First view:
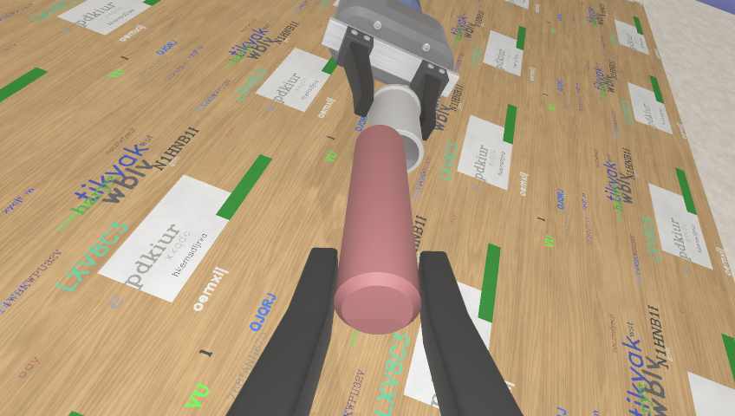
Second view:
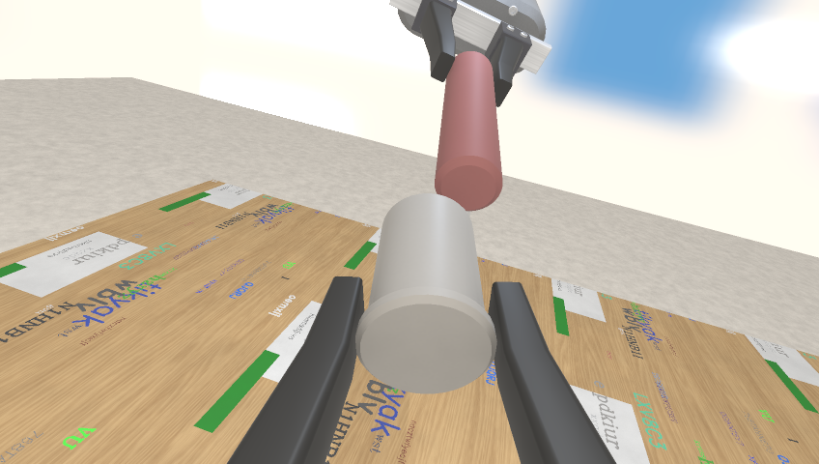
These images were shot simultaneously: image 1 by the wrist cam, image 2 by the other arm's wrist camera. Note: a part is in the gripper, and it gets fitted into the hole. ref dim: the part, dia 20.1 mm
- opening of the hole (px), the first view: (395, 154)
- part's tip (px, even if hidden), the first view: (379, 145)
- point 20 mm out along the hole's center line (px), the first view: (397, 182)
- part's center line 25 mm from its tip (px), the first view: (379, 175)
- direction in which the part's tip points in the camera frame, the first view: [0.02, -0.55, 0.84]
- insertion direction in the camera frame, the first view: [0.01, -0.67, 0.74]
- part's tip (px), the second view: (468, 188)
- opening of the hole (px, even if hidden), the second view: (427, 232)
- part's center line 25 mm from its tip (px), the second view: (468, 144)
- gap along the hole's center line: 1.2 cm
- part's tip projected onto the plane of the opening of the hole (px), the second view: (471, 208)
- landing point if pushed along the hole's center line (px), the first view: (379, 131)

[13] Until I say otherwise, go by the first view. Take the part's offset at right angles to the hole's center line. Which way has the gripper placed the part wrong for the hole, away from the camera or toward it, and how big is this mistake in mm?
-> Toward the camera, 12 mm.

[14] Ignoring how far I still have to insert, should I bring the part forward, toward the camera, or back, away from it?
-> I should bring it back.

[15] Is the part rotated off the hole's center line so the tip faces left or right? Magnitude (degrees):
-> 0°

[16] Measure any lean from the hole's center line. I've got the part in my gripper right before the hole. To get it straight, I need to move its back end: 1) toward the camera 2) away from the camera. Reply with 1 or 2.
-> 2
